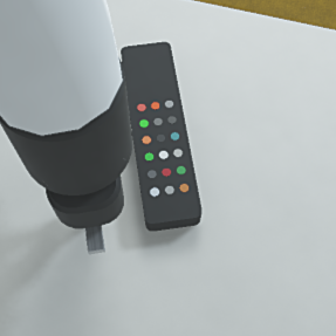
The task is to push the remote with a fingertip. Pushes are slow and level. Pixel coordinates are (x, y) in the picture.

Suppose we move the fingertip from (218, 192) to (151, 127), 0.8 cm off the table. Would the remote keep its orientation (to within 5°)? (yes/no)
no
